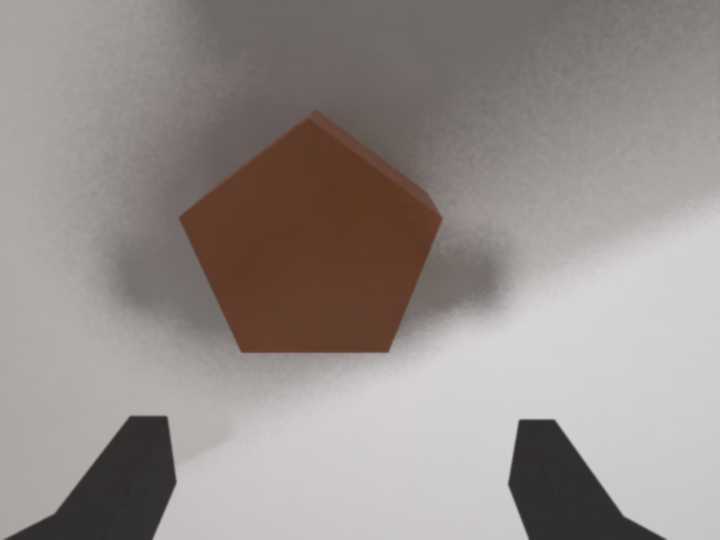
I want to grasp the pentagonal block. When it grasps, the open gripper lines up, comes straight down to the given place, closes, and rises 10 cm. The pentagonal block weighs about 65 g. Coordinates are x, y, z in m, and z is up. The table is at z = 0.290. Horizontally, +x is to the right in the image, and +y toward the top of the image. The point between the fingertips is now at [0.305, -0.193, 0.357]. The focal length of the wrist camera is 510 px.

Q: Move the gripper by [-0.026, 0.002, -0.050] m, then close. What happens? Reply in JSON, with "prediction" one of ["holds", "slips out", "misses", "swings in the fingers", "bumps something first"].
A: {"prediction": "bumps something first"}
